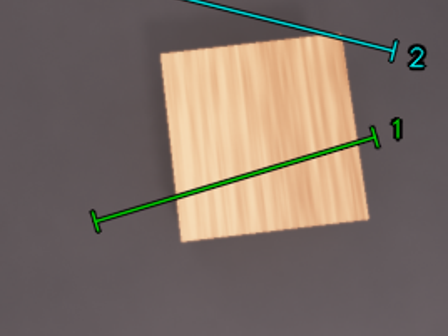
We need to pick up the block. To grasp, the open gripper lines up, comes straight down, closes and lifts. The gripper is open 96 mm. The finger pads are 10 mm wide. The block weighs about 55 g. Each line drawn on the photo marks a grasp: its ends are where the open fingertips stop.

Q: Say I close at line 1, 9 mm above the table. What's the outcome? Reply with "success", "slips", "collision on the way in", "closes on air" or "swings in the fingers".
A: success
